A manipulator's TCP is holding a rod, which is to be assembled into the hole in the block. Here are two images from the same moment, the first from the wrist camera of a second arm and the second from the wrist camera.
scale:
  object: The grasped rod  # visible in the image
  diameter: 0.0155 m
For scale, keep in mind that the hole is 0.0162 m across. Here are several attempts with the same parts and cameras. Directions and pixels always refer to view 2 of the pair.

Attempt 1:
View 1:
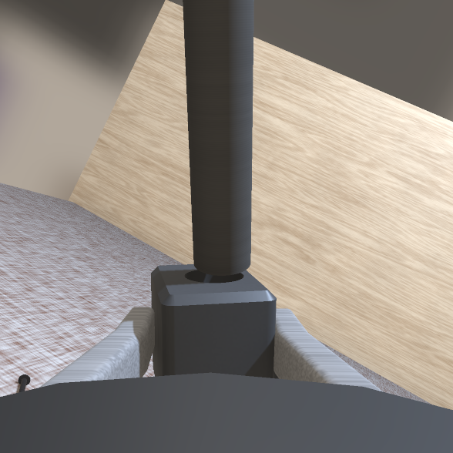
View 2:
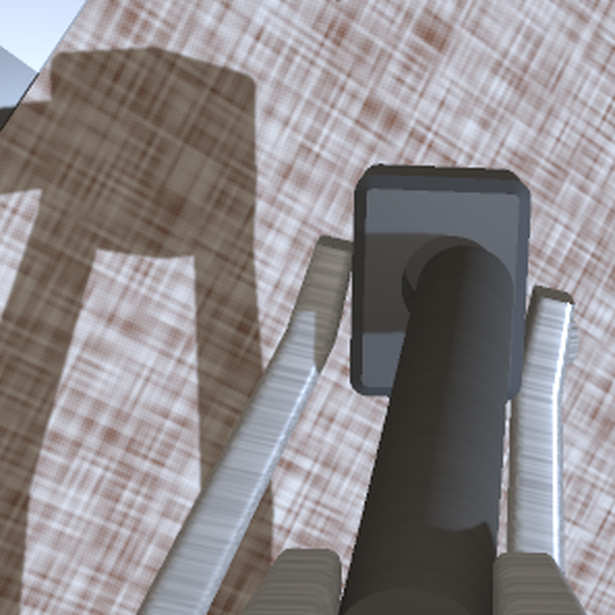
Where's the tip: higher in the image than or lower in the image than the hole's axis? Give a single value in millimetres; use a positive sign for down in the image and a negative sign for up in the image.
0

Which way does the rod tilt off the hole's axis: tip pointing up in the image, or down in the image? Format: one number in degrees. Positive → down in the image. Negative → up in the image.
-13
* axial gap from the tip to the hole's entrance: 4 mm

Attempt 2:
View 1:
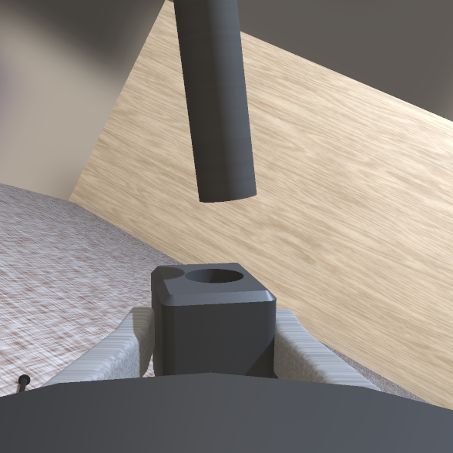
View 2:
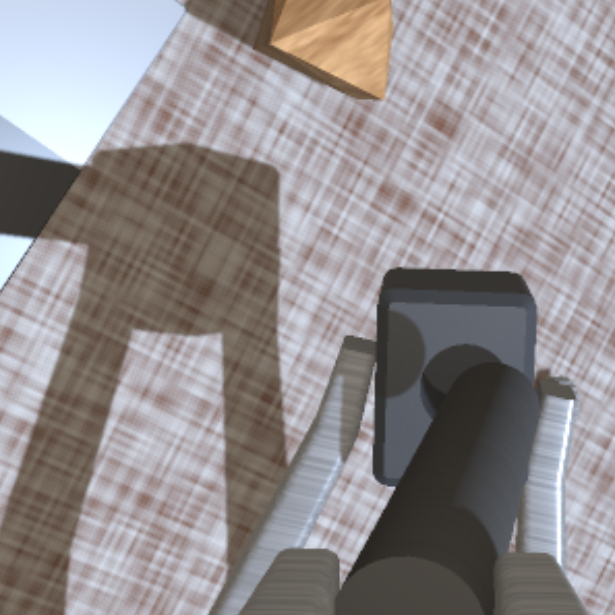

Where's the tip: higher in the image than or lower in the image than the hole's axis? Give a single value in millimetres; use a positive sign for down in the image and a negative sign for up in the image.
-1

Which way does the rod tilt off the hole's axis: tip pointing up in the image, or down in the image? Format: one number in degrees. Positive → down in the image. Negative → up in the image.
0
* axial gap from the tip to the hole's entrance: 21 mm

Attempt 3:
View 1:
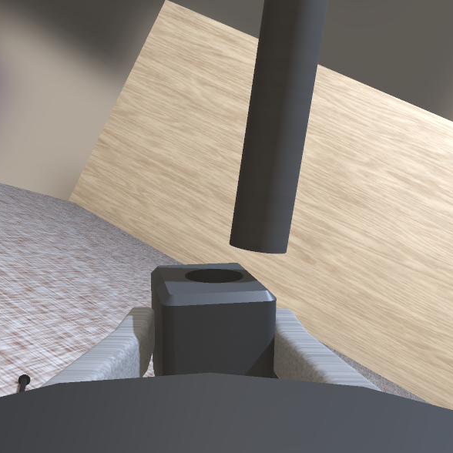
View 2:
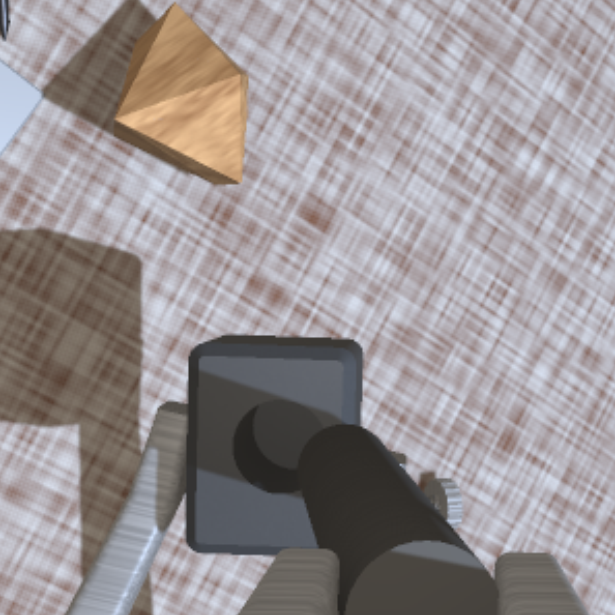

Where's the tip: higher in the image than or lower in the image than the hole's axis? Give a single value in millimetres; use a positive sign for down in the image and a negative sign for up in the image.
3

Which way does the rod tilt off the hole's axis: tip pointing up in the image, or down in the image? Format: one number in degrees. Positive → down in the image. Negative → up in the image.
0
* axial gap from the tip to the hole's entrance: 8 mm
